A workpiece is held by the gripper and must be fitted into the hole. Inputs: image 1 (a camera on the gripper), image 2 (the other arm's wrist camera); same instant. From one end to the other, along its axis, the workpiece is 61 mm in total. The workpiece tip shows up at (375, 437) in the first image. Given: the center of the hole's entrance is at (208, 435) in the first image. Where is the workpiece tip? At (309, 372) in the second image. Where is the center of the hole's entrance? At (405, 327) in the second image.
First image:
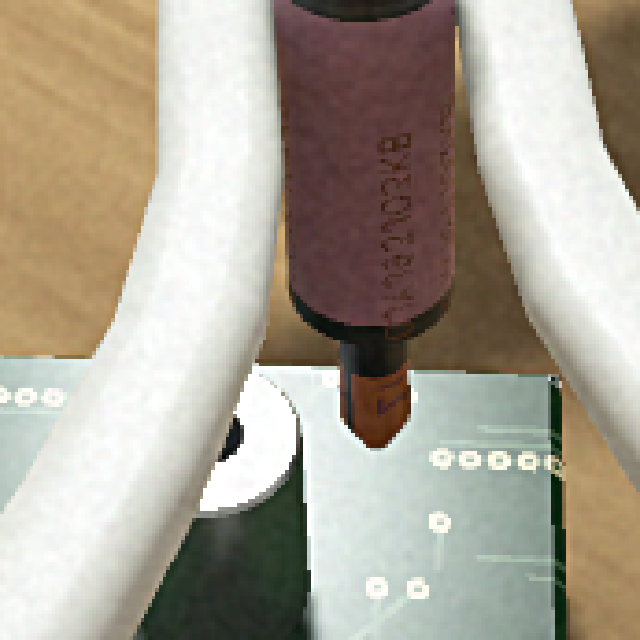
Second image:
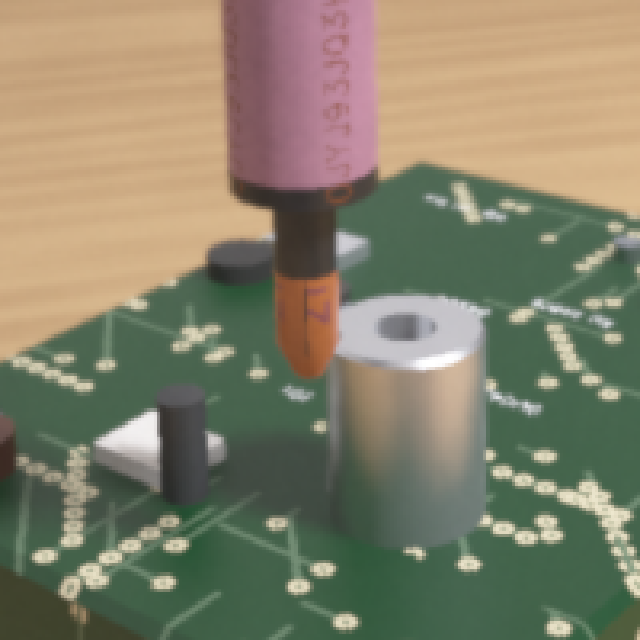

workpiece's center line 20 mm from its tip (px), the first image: (369, 224)
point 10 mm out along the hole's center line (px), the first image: (199, 333)
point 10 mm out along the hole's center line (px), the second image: (403, 209)
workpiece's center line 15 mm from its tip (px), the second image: (303, 183)
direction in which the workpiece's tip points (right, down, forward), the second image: [0.02, 0.96, 0.29]
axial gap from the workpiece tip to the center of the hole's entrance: 1 mm
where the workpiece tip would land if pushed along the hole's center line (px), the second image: (309, 380)
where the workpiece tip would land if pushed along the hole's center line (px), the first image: (376, 444)
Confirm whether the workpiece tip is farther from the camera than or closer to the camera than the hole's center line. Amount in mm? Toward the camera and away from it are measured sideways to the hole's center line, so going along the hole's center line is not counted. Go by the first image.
2 mm closer
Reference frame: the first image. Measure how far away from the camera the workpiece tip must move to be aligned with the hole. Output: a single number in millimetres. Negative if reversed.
+2
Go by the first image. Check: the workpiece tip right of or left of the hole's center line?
right
